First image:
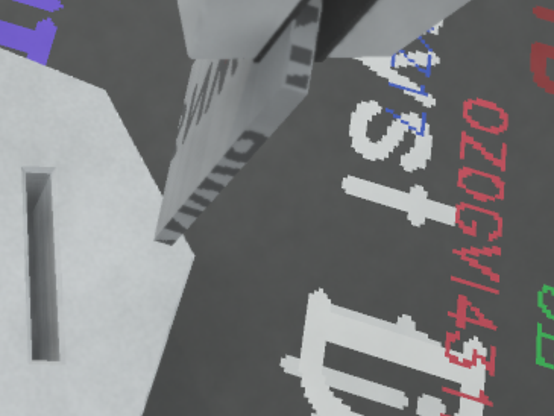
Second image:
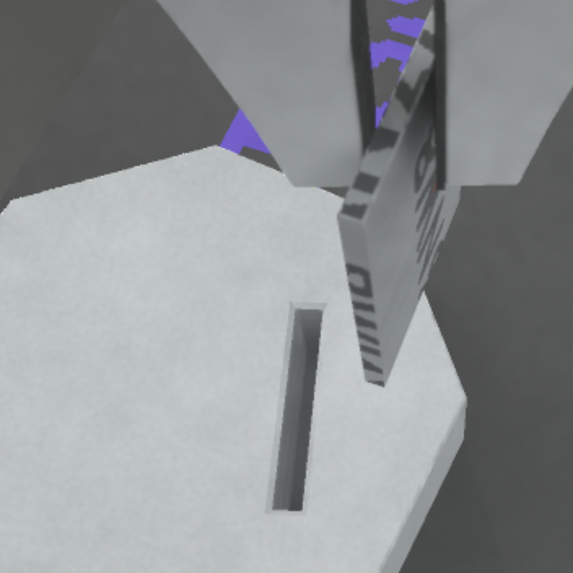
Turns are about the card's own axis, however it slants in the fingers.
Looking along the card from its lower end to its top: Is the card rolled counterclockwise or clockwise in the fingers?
counterclockwise
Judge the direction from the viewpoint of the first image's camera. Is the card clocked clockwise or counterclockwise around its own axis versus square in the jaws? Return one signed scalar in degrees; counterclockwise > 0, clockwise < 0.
-21
